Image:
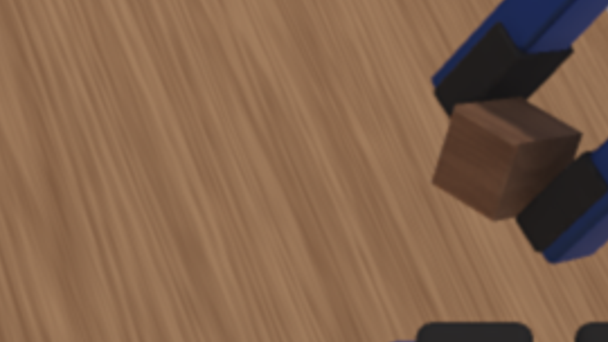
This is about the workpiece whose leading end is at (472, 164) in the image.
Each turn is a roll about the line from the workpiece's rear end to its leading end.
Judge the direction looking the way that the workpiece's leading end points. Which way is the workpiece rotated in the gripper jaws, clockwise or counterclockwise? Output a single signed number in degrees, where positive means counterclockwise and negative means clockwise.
-27

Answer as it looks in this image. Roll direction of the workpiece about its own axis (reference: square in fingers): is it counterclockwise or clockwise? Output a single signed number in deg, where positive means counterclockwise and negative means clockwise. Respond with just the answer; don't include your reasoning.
27

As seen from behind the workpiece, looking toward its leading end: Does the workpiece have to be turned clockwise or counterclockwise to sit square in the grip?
counterclockwise

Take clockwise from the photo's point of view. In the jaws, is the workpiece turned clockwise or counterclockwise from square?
counterclockwise
